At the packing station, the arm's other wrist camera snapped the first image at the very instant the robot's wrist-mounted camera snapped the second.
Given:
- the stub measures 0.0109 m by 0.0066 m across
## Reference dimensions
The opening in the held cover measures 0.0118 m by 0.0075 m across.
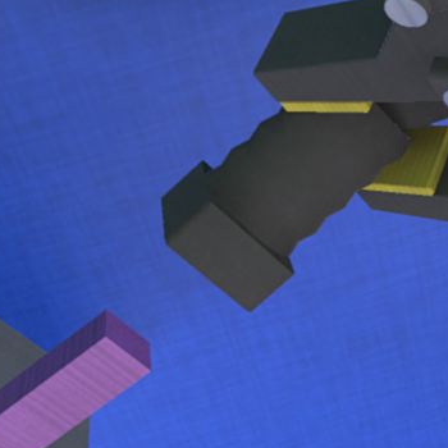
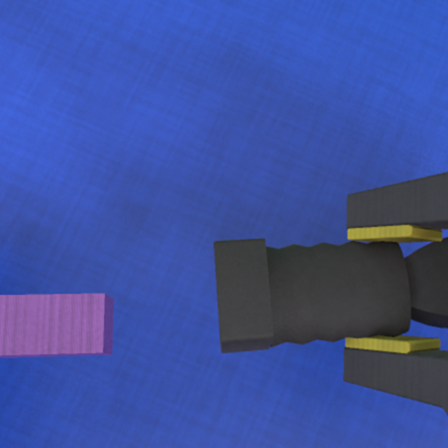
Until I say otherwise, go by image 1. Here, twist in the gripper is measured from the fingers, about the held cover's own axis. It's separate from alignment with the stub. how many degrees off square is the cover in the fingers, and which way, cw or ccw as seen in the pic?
14° cw

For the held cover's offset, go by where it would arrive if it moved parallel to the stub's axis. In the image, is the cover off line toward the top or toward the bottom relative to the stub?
Toward the top

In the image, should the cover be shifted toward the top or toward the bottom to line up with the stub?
Toward the bottom

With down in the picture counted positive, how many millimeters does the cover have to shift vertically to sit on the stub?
3.9 mm

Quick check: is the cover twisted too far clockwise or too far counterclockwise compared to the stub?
clockwise

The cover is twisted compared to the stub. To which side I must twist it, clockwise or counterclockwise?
Counterclockwise

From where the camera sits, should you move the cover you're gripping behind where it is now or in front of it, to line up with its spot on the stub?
Behind

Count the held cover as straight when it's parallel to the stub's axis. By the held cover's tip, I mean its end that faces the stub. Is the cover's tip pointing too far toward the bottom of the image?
Yes

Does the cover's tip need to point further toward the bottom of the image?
No
